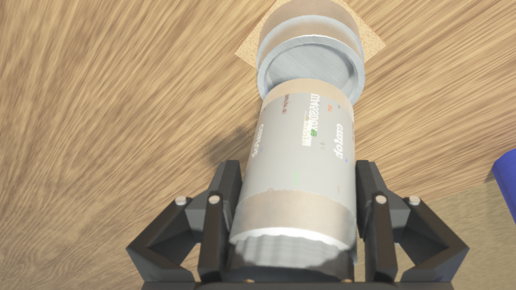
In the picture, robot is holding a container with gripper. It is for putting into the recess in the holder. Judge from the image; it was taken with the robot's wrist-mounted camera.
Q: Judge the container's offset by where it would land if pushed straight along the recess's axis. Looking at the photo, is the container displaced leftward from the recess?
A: Yes
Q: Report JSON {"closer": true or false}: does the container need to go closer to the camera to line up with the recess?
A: {"closer": false}
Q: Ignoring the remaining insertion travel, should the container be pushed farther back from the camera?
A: Yes.
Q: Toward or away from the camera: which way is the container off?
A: Toward the camera
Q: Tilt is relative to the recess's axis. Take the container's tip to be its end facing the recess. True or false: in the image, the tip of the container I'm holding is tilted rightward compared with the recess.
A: True
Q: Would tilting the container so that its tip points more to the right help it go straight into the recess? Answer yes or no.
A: no
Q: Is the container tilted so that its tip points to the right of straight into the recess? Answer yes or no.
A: yes
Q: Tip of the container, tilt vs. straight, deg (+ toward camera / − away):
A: -2°
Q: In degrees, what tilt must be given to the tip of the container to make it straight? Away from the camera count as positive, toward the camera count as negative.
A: -2°
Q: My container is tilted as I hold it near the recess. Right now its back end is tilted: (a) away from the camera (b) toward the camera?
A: b
